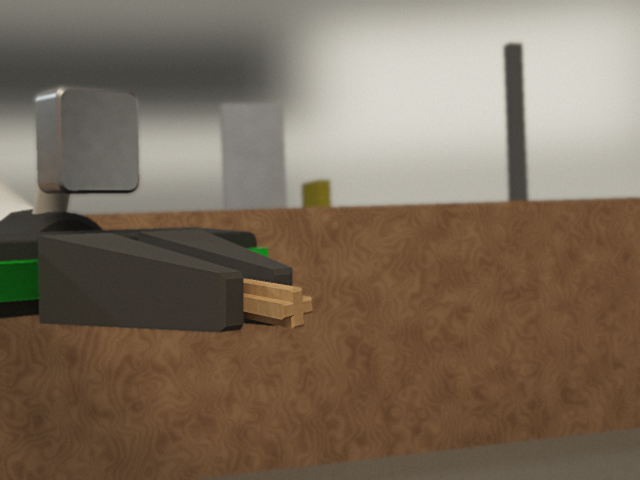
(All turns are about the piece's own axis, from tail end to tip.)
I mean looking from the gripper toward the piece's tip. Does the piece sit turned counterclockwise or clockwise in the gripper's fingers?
Clockwise
